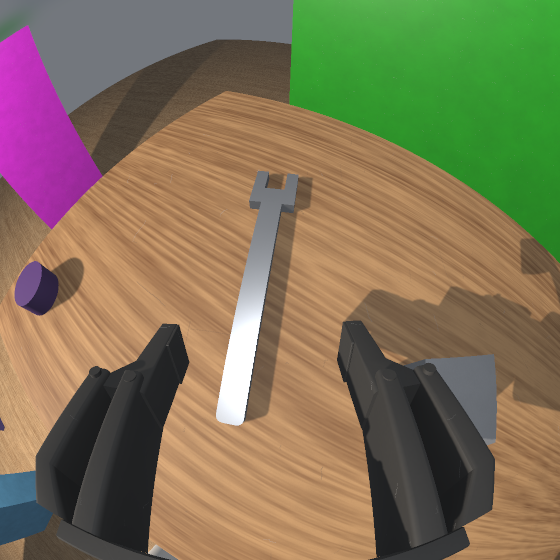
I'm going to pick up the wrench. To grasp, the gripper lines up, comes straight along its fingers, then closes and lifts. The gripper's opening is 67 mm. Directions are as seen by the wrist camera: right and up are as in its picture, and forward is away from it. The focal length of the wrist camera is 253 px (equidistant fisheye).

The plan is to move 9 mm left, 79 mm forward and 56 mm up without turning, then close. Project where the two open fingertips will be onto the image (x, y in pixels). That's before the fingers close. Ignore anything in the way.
[211, 241] and [302, 238]

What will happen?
The fingers miss it, and close on air.
